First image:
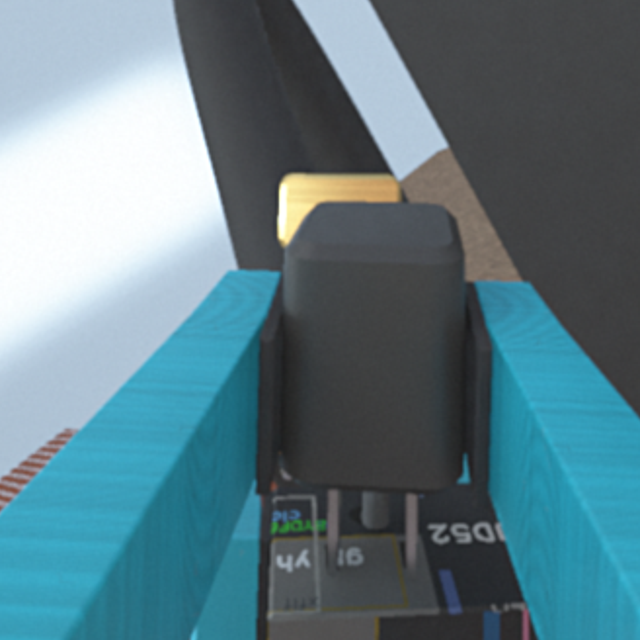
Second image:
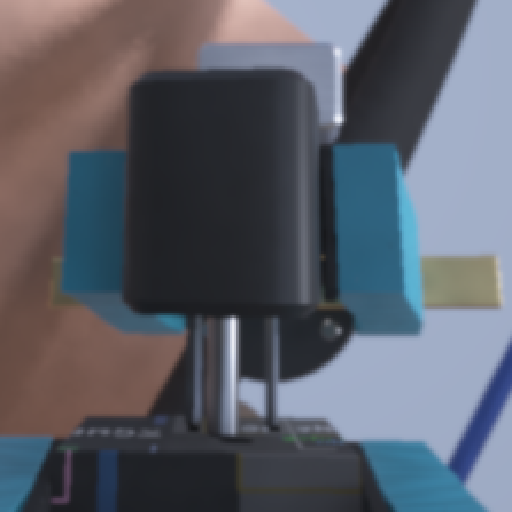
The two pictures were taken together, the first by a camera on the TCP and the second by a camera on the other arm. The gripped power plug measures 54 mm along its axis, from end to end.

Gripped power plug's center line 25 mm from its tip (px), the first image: [375, 392]
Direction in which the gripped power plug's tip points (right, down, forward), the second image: [-0.02, 0.97, -0.23]
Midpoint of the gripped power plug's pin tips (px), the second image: [227, 429]
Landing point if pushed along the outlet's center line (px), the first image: [373, 546]
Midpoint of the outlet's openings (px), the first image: [366, 535]
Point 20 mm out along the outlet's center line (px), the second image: [234, 298]
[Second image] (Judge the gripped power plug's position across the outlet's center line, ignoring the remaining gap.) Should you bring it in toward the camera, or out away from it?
In toward the camera
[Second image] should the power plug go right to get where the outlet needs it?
yes
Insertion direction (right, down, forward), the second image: [-0.01, 0.97, -0.23]
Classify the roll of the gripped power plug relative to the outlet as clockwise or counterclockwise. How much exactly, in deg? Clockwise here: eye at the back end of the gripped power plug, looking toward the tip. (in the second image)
Clockwise, 9.0°
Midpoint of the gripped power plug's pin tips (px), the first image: [374, 545]
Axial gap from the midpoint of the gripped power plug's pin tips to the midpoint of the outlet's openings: 0.2 mm
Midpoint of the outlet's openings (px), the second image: [234, 433]
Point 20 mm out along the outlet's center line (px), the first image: [368, 415]
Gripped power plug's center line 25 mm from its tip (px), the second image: [228, 265]
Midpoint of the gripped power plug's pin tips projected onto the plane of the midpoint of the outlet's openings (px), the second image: [227, 430]
